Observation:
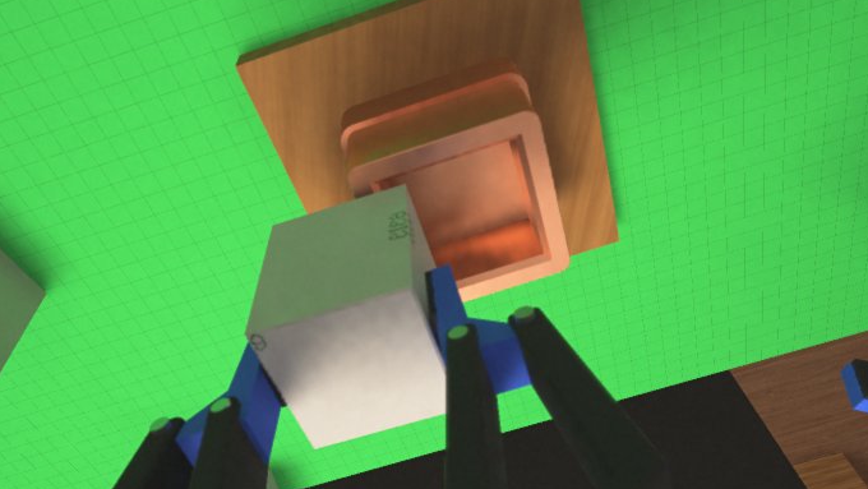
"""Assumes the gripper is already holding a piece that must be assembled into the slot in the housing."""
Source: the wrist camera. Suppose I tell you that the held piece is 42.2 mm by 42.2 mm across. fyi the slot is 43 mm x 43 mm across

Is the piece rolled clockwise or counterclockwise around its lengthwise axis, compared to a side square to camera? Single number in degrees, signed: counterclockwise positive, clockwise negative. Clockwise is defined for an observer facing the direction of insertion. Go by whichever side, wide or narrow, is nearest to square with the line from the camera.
+22

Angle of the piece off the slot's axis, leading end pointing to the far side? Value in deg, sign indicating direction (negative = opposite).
+1

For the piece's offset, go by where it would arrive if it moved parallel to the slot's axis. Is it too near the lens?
No

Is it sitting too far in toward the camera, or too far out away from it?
Too far out away from it

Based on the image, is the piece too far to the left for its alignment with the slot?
Yes

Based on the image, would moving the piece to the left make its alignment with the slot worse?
Yes

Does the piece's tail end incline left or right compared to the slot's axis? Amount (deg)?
left, 2°

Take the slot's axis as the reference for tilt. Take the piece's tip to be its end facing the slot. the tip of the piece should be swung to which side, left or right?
left

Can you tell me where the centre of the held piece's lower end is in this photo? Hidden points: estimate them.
(363, 260)

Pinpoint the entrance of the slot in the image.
(466, 223)

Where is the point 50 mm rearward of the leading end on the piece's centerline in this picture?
(359, 363)

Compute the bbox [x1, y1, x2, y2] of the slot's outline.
[378, 141, 545, 295]

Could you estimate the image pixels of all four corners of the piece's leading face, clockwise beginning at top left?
(275, 225), (403, 185), (443, 292), (327, 326)

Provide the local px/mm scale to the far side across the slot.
2.7

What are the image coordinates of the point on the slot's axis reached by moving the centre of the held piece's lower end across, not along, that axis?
(467, 227)

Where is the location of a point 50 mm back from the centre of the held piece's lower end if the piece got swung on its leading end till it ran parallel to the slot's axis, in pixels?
(367, 365)

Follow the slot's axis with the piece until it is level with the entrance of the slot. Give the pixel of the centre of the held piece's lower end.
(363, 256)
